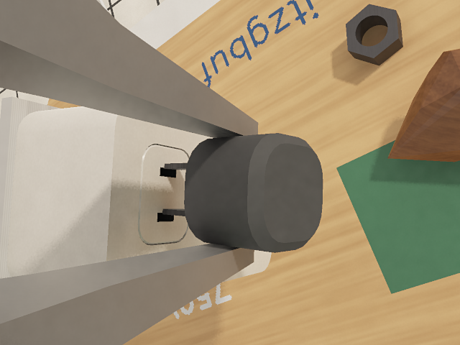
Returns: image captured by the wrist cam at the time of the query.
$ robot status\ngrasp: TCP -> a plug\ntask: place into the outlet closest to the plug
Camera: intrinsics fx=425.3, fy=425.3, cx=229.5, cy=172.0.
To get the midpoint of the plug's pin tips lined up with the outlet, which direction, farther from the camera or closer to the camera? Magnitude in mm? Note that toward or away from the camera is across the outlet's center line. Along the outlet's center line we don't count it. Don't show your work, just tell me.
1 mm closer
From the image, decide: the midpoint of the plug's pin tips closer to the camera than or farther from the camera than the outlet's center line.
farther
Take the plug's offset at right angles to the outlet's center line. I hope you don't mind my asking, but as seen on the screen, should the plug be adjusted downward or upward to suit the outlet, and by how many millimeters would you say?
Downward, 2 mm
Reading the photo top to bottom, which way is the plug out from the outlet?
Toward the top
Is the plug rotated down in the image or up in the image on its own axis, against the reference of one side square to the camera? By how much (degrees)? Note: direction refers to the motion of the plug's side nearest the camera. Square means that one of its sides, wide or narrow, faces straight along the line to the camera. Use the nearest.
0°
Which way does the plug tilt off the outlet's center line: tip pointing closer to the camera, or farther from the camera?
farther
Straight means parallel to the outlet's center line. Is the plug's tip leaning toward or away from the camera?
It's leaning away from the camera.
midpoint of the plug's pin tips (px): (171, 189)
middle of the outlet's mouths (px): (167, 194)
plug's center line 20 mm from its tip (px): (222, 190)
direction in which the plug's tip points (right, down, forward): [-0.74, 0.00, 0.67]
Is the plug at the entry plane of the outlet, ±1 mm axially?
yes
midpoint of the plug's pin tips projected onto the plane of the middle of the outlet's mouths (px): (169, 189)
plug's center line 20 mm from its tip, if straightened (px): (231, 191)
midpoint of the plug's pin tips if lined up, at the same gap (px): (168, 195)
